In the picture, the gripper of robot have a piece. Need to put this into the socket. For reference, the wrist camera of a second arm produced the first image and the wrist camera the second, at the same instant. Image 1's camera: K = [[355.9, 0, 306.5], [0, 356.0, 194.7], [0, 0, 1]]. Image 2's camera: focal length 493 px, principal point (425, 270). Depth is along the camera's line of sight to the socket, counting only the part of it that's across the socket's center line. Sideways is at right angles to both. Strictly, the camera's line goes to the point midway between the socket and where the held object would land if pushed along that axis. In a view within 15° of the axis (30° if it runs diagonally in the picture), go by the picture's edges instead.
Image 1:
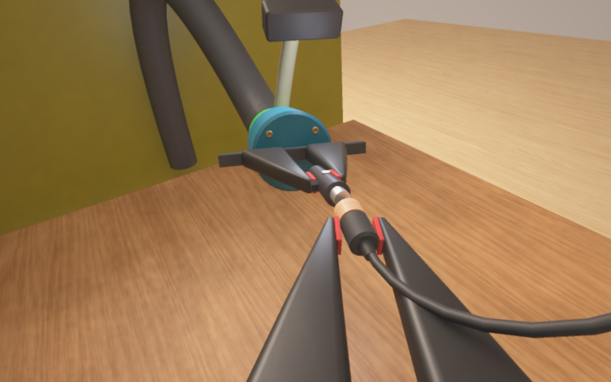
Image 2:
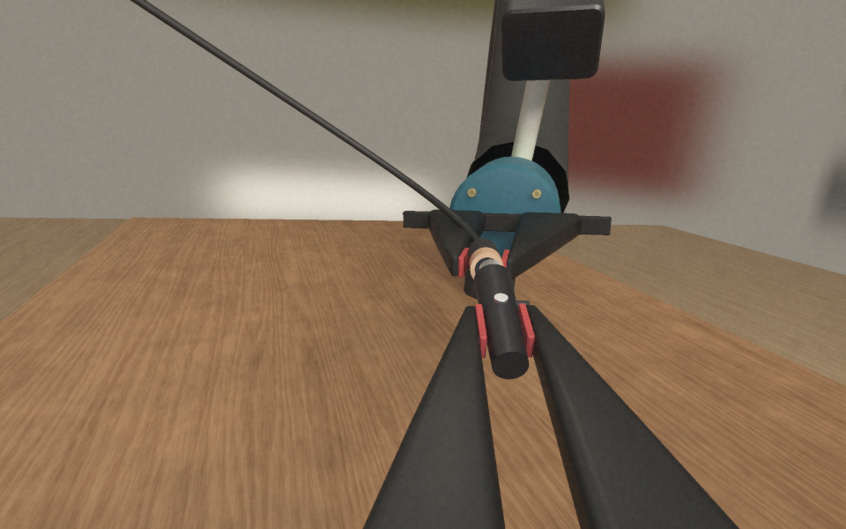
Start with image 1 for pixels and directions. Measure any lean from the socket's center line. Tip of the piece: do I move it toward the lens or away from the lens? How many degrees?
Away from the lens, 12.5°

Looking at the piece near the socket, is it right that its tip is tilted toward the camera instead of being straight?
Yes

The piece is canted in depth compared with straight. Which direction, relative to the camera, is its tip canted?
Toward the camera

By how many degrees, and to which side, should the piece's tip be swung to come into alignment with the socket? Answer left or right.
8.1 degrees, left

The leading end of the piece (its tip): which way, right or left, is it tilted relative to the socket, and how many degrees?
Right, 8.1°

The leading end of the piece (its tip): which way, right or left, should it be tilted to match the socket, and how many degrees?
Left, 8.1°

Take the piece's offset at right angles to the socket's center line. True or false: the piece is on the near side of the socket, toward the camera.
True

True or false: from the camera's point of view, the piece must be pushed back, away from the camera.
True
